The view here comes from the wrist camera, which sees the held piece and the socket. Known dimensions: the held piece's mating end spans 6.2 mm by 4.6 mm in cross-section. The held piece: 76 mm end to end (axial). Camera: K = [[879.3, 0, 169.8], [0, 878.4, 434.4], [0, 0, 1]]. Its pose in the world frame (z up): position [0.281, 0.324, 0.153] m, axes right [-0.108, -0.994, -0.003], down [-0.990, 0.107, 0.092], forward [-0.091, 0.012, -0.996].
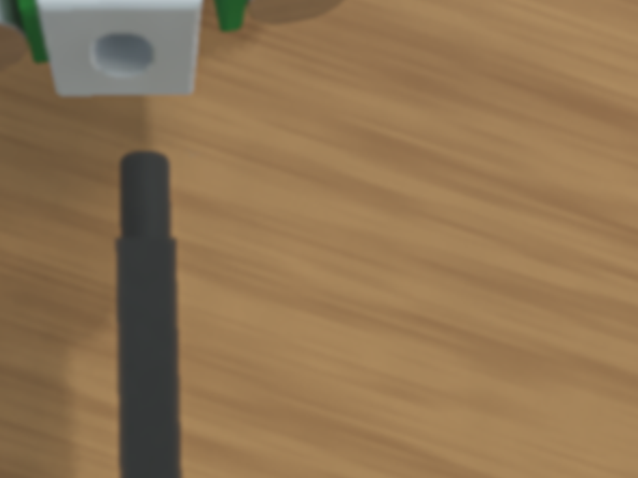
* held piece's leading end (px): (144,164)
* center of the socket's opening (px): (122,55)
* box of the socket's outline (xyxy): [92, 34, 152, 75]
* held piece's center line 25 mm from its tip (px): (149,436)
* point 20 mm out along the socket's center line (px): (126,266)
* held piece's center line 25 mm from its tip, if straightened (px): (149,436)
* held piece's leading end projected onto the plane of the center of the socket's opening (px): (142,55)
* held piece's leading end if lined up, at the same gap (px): (124,164)
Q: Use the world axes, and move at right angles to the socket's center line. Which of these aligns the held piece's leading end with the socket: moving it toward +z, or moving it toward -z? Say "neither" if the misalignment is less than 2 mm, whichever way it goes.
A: neither
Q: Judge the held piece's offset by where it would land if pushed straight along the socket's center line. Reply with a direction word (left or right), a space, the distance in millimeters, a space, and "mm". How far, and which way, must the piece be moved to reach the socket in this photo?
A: left 1.8 mm
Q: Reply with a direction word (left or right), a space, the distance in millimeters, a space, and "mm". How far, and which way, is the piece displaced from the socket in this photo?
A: right 1.8 mm
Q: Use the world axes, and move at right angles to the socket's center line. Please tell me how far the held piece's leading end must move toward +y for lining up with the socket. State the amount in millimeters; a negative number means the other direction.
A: 1.8
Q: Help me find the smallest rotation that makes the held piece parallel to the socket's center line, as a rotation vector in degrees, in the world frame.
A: [0, 0, 0]
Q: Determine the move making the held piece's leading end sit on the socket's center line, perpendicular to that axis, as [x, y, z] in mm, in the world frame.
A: [0.2, 1.8, 0.1]
